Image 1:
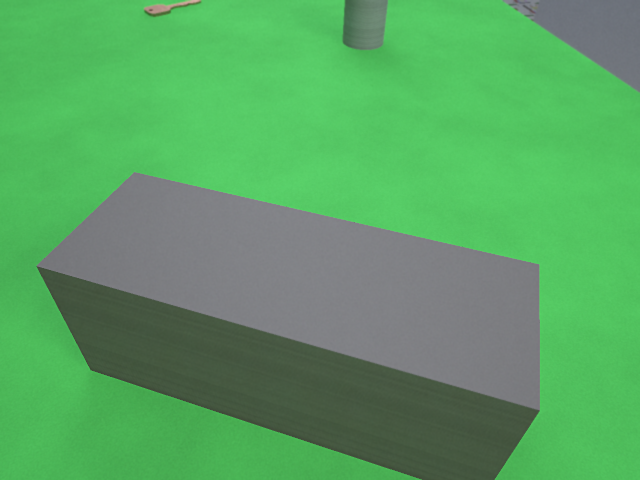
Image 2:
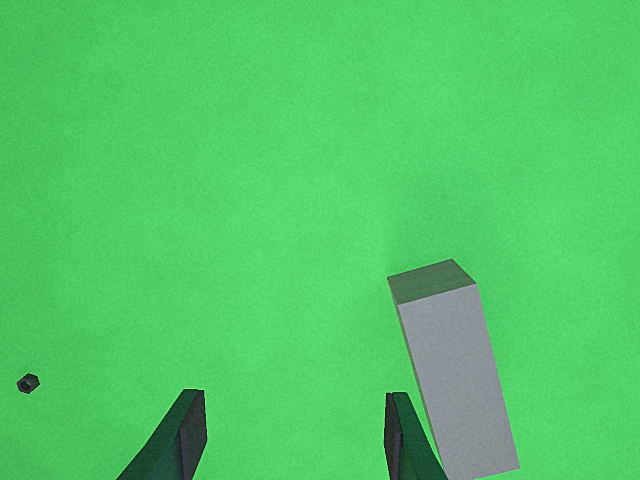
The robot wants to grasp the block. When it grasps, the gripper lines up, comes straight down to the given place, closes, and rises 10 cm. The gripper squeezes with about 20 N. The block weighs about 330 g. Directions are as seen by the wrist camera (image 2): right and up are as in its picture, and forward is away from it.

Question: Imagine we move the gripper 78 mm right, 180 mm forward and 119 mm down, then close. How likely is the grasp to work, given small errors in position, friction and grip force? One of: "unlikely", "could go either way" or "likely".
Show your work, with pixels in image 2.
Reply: Open fingertips: (374, 477) and (453, 478)
Their height above the table: 30 mm
Way in: clear.
Between the pads: nothing. They close 6 mm to the side of it.
Answer: unlikely
